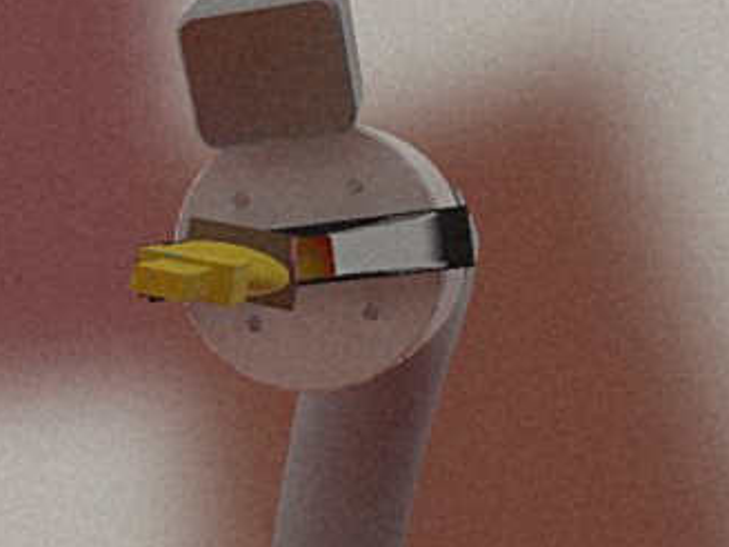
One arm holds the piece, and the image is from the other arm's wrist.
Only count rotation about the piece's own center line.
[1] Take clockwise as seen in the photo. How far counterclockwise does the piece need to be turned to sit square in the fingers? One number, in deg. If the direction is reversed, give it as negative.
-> 17.3
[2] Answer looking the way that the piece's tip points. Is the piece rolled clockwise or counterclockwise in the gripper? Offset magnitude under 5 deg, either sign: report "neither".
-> Counterclockwise
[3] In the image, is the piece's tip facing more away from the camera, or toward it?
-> Toward
